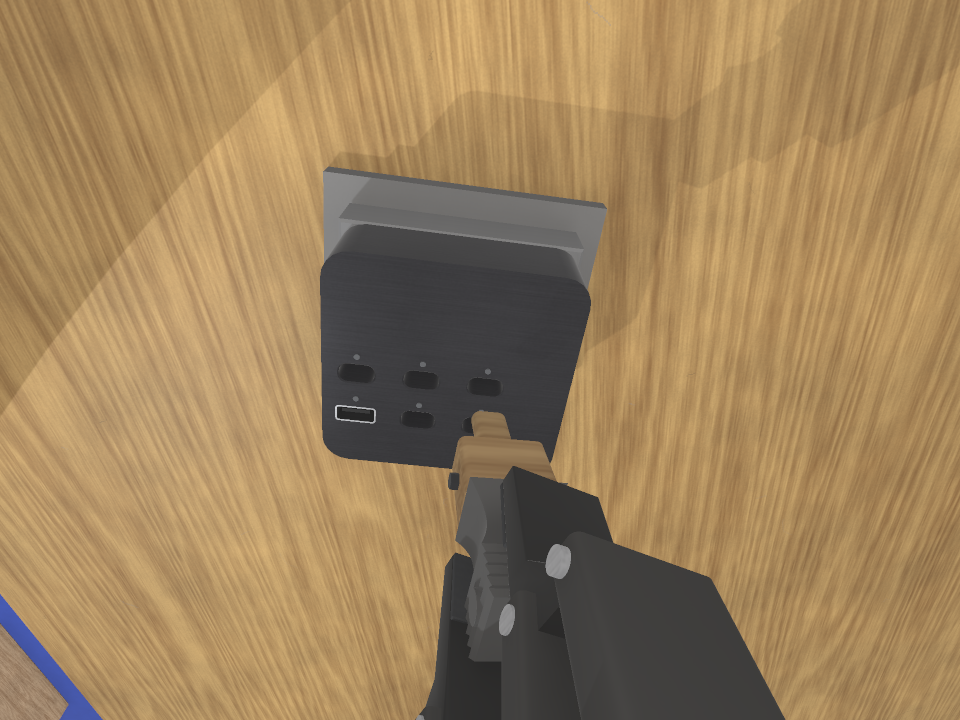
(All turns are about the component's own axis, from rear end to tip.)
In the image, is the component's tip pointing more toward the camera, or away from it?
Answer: Away

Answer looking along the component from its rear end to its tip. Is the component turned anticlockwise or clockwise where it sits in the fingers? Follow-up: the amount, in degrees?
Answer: Anticlockwise, 14°
